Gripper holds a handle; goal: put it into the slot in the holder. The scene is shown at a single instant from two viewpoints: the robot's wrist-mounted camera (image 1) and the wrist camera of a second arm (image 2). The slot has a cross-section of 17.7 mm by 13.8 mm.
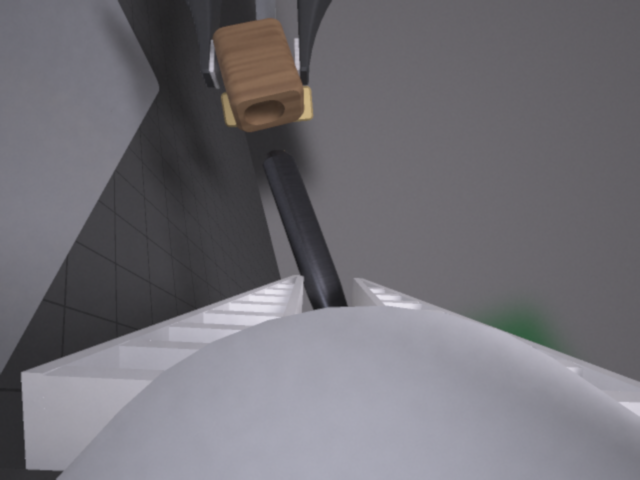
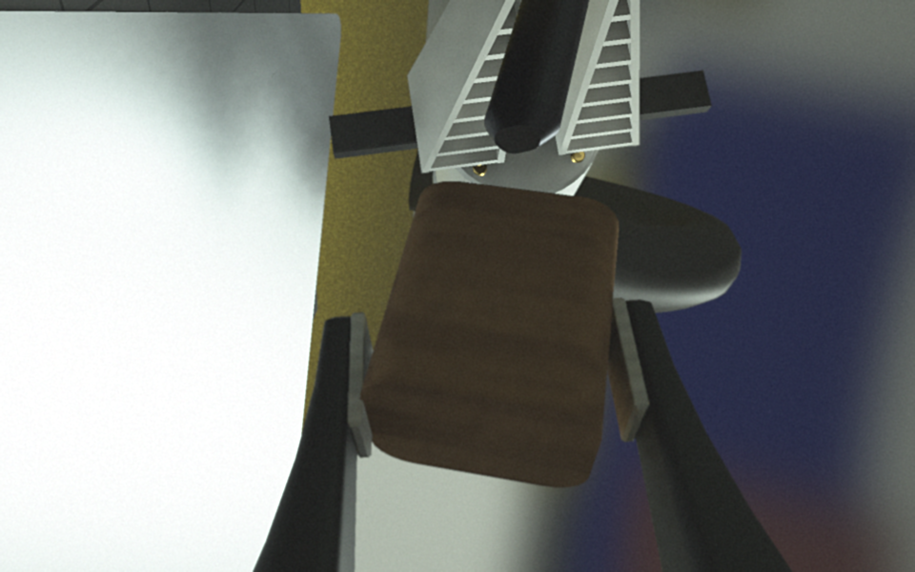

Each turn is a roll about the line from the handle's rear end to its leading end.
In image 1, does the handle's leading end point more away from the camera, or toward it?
away
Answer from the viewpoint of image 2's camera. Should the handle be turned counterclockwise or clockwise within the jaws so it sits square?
clockwise
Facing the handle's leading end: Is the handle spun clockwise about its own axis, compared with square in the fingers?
no
